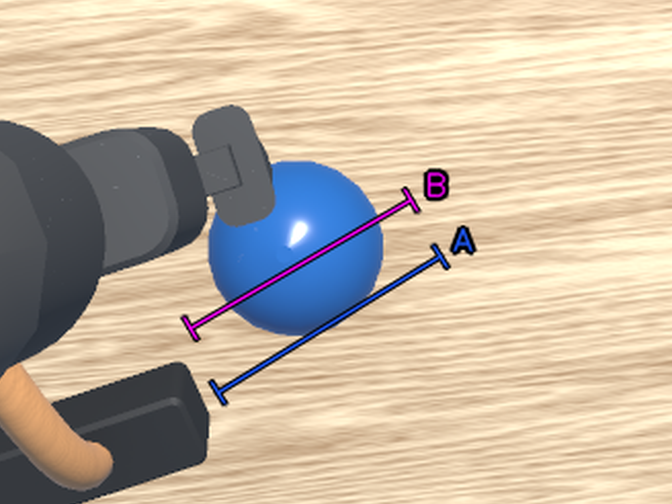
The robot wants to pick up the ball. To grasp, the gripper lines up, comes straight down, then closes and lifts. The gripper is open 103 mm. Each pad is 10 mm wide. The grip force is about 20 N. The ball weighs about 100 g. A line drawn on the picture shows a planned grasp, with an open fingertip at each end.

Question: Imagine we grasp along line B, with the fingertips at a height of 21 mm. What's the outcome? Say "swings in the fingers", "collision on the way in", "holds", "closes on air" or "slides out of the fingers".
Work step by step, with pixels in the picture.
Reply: Open fingertips: (190, 328) and (410, 200)
Way in: clear.
The fingers overlap it by 48 mm from their tips.
Width at the pads: 69 mm
Once gripped, the pads press on it head-on.
Weight: about 100 g
Center of mass: (296, 247), 7 mm horizontally from the middle of where it's gripped
The pads can hold that.
Answer: holds
